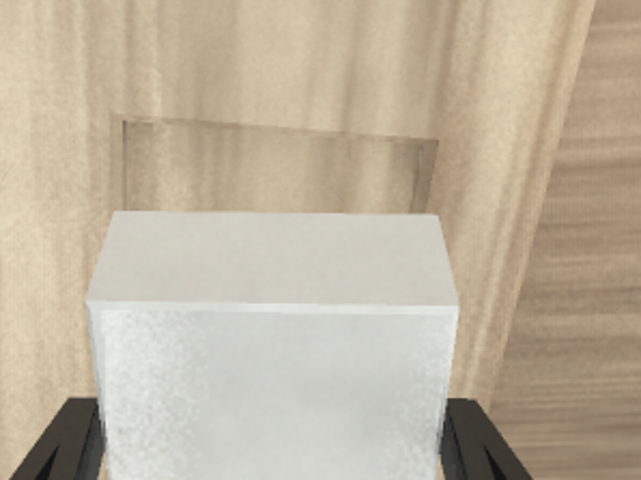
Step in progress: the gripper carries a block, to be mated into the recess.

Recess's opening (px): (262, 270)
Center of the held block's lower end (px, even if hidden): (274, 340)
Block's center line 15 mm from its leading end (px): (272, 403)
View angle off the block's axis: 35.8 degrees
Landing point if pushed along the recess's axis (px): (277, 243)
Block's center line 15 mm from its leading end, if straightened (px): (272, 401)
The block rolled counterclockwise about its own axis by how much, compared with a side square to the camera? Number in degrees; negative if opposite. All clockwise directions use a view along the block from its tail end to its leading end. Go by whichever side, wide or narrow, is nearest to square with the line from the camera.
1.6
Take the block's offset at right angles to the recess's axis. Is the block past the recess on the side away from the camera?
No
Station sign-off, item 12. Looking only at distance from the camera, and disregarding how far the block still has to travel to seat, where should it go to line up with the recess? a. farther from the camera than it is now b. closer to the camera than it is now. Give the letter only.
a
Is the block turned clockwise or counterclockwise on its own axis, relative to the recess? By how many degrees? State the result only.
4.4 degrees counterclockwise
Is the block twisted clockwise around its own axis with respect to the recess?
No
